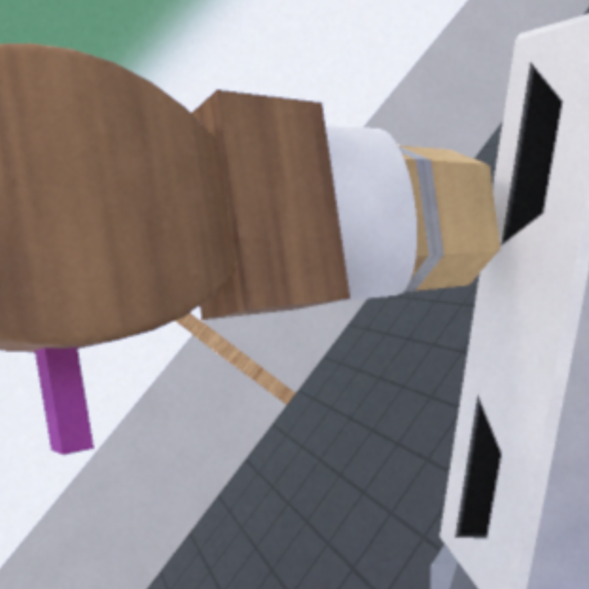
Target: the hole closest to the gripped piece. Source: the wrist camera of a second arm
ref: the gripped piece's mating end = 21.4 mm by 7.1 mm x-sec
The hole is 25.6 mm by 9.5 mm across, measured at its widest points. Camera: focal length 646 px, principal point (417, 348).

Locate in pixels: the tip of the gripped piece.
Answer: (479, 212)
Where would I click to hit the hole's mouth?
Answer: (533, 157)
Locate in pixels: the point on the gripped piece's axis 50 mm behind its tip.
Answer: (145, 214)
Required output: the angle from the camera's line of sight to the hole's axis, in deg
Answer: 59°
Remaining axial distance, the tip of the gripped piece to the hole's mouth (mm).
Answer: 4.0 mm
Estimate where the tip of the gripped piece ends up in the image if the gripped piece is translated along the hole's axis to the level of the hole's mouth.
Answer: (502, 215)
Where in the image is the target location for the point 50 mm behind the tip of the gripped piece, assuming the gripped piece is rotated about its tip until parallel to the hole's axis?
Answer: (122, 173)
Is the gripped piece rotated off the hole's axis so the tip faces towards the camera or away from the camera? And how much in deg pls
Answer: away, 19°
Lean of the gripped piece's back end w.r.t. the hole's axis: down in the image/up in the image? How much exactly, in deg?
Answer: down, 4°
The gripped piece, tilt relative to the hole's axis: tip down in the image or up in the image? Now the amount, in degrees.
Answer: up, 4°
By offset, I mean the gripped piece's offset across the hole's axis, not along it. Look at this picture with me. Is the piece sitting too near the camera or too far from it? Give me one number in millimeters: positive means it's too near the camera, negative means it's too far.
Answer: -6.3 mm
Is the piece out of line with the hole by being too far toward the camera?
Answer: No
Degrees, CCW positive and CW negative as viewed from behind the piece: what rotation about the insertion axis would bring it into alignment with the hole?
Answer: -18°
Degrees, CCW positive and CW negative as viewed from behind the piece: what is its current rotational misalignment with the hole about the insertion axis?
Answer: 18°
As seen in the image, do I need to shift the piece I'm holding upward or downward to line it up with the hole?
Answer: upward
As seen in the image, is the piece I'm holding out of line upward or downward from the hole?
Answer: downward
